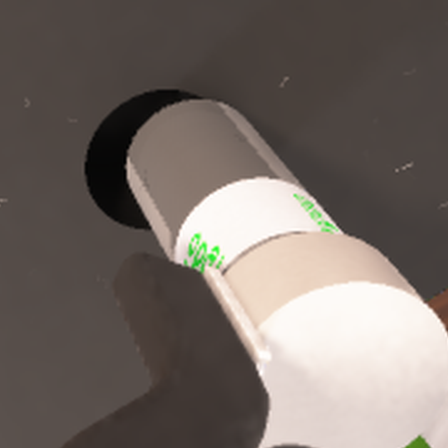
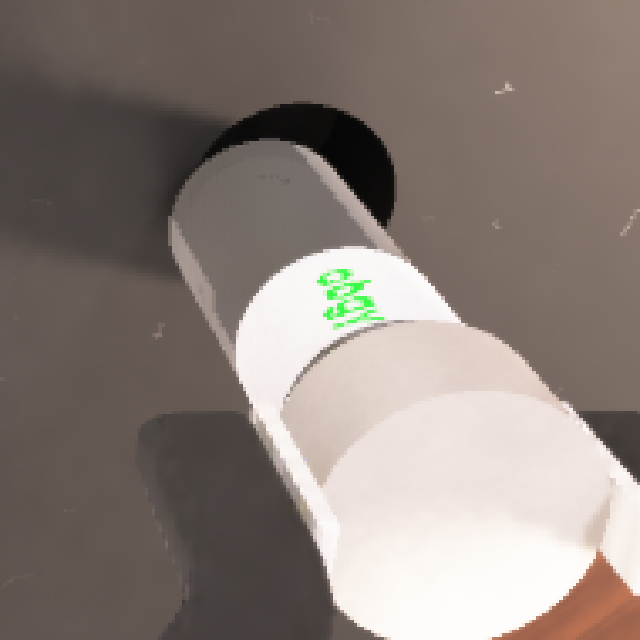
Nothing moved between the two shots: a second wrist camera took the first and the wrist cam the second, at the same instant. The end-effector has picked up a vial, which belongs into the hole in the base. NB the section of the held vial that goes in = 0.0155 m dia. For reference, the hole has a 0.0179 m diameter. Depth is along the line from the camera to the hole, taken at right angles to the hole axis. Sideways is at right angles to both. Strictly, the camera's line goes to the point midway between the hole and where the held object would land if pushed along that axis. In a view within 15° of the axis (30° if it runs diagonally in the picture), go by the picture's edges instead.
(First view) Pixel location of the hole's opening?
[158, 161]

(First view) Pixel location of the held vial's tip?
[190, 158]

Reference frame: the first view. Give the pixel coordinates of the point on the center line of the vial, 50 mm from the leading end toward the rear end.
[337, 373]

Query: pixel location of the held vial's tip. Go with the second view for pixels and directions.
[255, 219]

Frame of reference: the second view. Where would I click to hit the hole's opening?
[291, 198]

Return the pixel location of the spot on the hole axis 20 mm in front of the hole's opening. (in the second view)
[342, 301]

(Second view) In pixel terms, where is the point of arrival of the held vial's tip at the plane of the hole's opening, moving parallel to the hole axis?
[253, 215]

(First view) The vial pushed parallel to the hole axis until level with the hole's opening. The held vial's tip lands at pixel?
[187, 155]

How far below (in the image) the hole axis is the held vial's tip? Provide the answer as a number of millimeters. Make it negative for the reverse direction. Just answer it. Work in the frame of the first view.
-0.6

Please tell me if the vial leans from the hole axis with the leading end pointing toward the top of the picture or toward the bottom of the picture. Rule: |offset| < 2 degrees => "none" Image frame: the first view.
none

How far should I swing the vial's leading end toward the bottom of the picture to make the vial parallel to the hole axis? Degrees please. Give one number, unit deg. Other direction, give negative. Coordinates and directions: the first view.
1

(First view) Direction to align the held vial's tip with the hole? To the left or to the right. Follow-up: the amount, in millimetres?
left, 3.4 mm

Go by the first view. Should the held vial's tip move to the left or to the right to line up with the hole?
left

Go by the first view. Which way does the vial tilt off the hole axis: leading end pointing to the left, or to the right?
right

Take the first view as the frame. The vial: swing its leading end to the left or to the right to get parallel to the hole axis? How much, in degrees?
left, 4 degrees

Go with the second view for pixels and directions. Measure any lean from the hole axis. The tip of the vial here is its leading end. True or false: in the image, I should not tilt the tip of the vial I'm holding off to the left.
True
